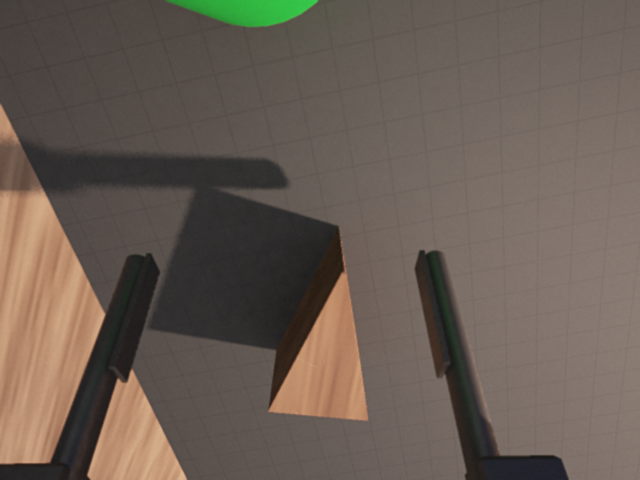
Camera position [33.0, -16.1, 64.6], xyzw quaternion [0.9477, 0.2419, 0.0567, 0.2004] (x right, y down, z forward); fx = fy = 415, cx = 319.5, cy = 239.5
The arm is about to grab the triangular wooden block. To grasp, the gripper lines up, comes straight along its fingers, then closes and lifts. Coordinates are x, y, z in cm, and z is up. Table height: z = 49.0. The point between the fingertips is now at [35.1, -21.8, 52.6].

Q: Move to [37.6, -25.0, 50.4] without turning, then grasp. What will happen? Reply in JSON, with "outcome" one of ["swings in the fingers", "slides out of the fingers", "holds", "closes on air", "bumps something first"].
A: {"outcome": "holds"}

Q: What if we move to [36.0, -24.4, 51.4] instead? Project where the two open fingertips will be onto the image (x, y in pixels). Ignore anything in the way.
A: [167, 311] and [390, 308]

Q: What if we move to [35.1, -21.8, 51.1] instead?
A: [171, 242] and [406, 239]
